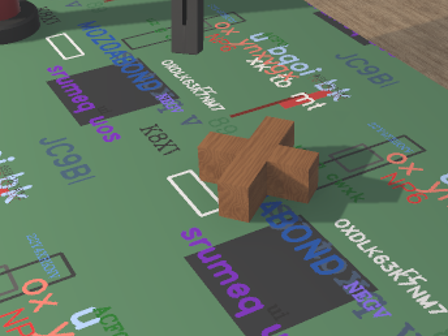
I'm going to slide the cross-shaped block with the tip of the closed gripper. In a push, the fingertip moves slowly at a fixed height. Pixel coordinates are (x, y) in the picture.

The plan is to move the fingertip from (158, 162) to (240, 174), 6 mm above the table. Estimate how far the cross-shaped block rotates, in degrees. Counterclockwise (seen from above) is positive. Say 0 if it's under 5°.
0
